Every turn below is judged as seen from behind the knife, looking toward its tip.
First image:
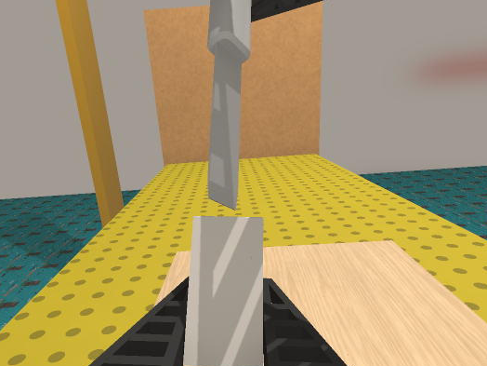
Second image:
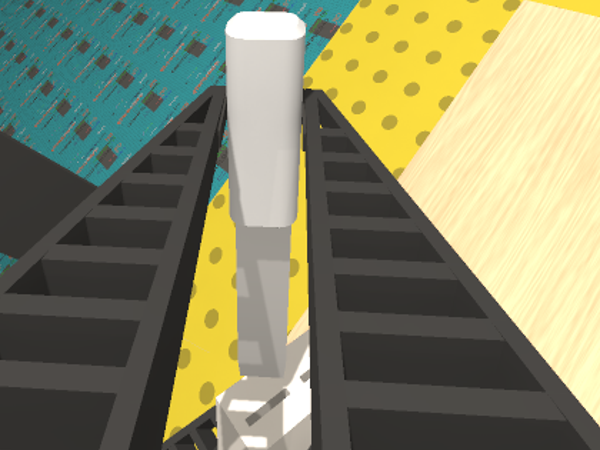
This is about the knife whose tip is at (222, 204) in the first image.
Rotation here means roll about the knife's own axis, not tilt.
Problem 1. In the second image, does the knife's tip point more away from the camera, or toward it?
away

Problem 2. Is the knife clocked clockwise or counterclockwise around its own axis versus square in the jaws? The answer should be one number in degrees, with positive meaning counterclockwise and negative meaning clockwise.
0
